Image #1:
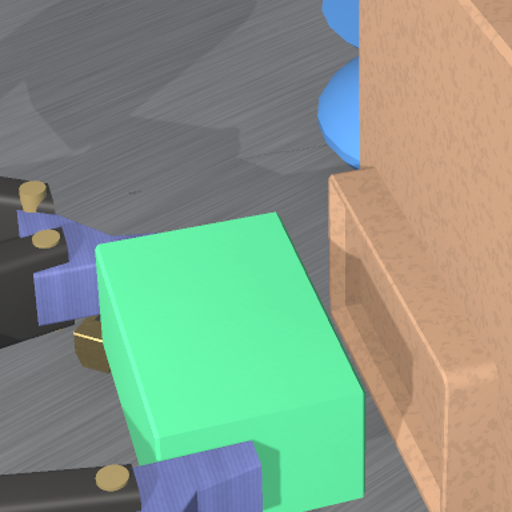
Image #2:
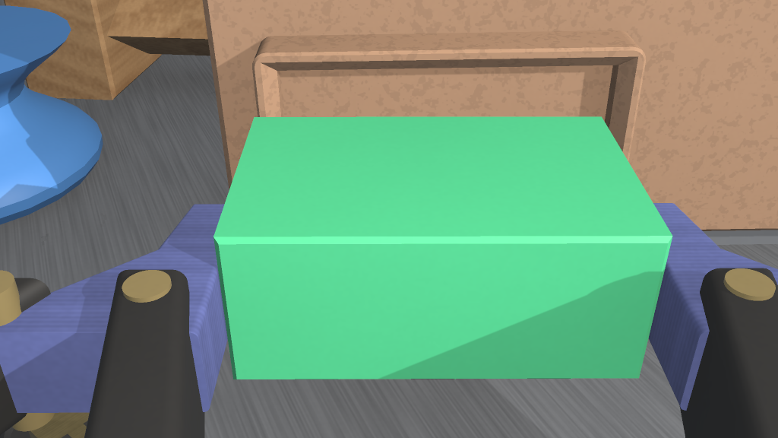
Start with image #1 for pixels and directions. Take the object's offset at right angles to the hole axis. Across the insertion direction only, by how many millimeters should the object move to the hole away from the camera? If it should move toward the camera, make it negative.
-3.5 mm
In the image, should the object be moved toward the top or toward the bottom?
Bottom
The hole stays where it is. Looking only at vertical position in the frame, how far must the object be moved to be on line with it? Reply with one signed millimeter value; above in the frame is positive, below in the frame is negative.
-1.5 mm
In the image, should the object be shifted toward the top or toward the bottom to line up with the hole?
Toward the bottom
